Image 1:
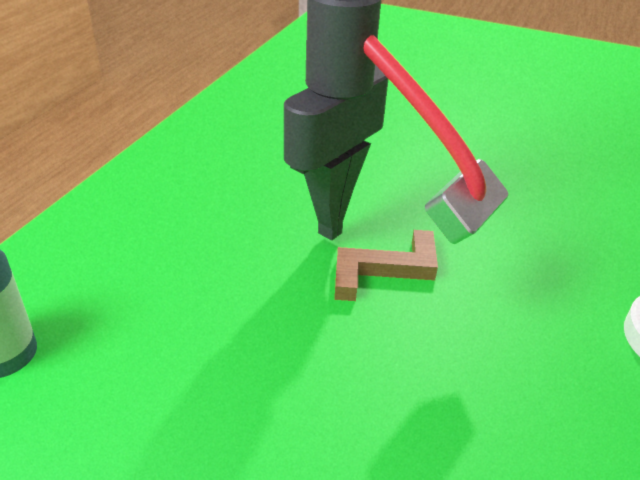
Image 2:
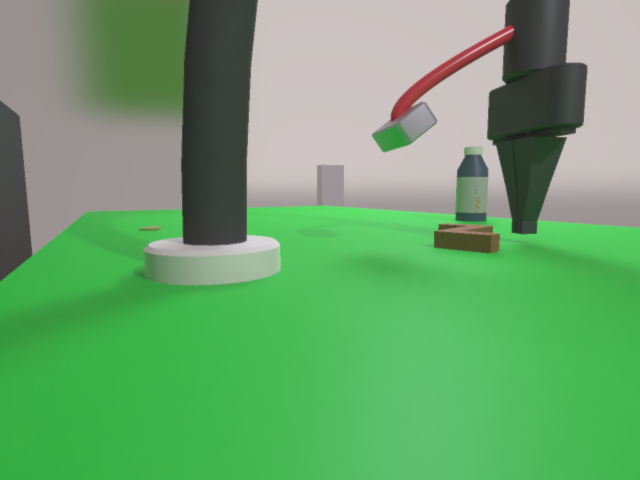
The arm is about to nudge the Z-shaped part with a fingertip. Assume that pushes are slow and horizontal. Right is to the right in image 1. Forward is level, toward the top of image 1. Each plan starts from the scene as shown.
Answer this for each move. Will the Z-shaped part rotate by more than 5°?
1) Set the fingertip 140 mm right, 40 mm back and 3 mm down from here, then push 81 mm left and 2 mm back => No.
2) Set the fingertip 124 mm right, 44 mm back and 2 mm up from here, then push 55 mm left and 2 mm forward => No.
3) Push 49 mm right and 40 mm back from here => Yes.
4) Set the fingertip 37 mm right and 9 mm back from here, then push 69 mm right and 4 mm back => Yes.
